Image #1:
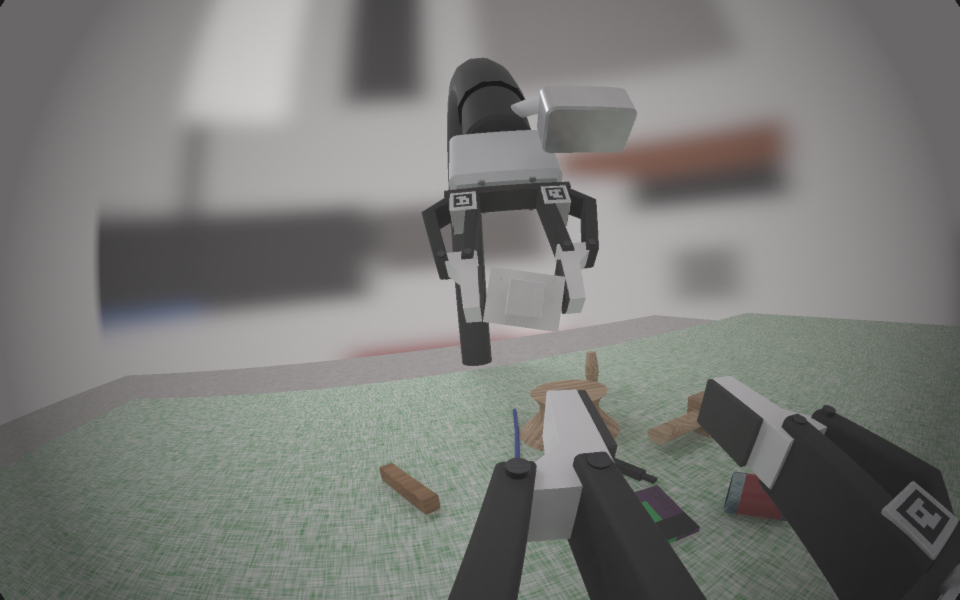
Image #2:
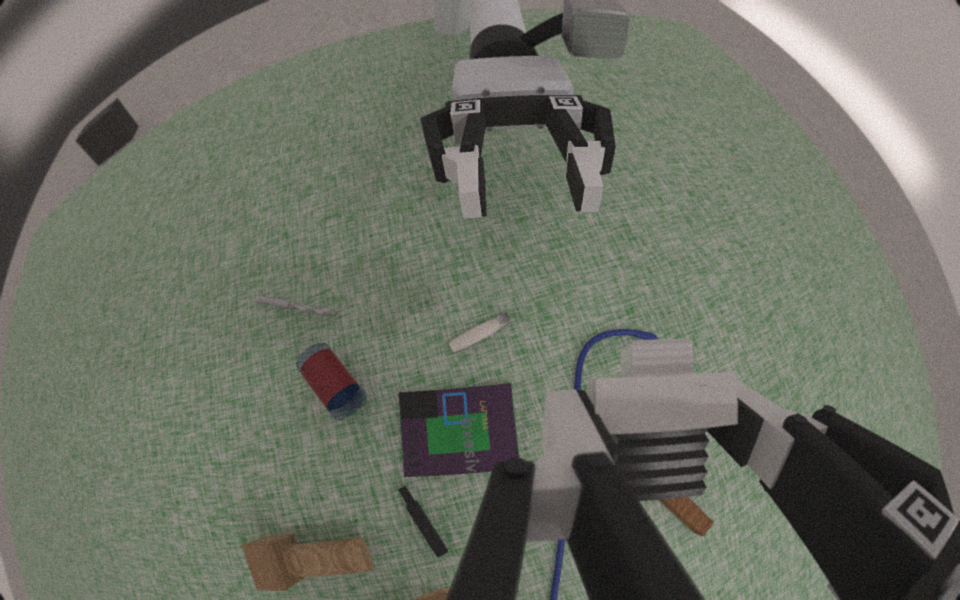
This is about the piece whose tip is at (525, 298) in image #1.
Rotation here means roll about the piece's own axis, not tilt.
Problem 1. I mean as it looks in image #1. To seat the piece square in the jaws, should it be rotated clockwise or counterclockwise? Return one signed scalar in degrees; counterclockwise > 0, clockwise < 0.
13
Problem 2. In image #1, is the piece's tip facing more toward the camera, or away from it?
Toward
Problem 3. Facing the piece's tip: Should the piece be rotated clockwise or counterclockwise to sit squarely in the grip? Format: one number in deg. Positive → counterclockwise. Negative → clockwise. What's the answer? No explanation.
13
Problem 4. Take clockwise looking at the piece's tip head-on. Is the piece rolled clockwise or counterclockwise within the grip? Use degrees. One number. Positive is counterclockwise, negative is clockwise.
-13
